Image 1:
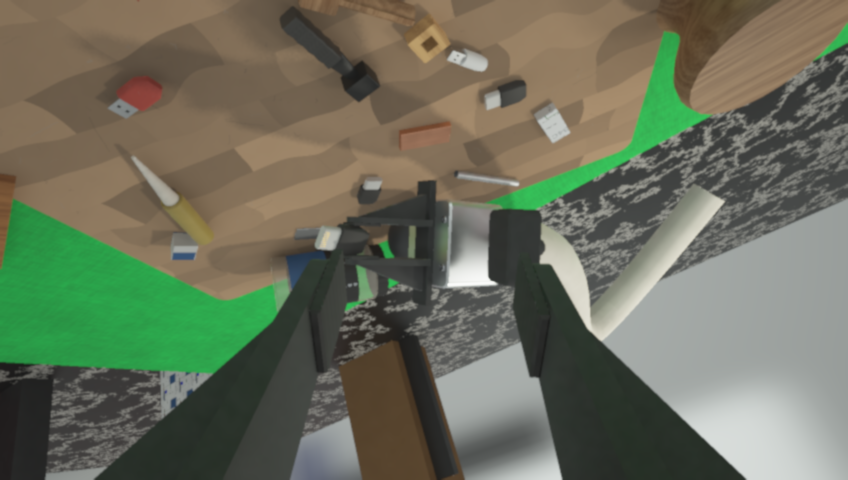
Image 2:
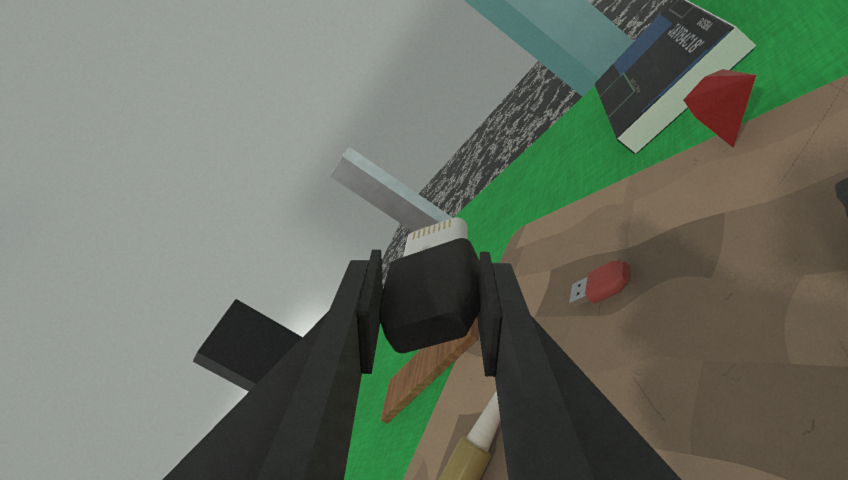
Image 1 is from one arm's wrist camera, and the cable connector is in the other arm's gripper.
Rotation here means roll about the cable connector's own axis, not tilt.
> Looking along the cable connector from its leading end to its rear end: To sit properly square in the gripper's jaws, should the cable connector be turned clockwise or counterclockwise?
counterclockwise
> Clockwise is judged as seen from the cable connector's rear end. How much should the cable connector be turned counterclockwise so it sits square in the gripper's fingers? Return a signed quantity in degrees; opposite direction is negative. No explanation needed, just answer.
-26
